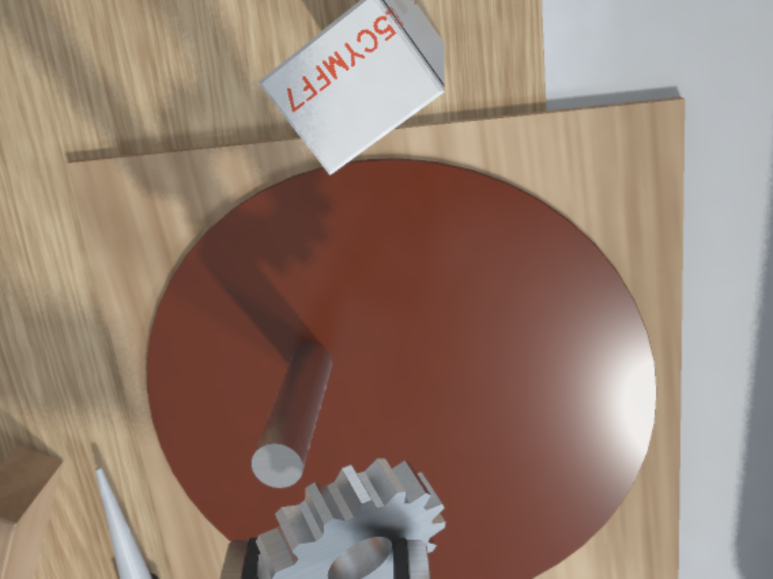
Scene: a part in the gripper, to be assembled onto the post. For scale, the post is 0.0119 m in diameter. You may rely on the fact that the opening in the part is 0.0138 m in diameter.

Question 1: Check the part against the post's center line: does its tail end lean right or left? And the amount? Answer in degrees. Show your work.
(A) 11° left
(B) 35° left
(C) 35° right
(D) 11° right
Leading end at (341, 526)
10 mm back along its center line: (364, 568)
If it were straight, that would be at (335, 562)
The difference has a component of 30.6 px right
At about 5.3 px/mm, that's 30.6 / 5.3 = 5.8 mm
Its tail end leans asin(5.8 / 10) = 35° that way, so its leading end points left
So: C
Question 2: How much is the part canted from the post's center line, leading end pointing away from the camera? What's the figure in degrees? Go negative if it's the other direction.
-12
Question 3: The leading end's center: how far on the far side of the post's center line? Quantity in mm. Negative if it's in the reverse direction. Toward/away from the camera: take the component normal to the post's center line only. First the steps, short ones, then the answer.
Leading end at (341, 526), post at (277, 466)
Gap along the axis ≈ 21.9 mm
Pushed straight on, it lands at (353, 461)
Its miss has a component of 23.7 px toward the camera
Scale that way ≈ 3.68 px/mm
Offset = 23.7 / 3.68 = 6.4 mm
So: -6.4
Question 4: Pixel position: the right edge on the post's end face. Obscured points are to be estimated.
(302, 472)
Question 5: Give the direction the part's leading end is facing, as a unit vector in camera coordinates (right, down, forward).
[-0.45, -0.57, 0.69]
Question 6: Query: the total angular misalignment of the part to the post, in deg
37°
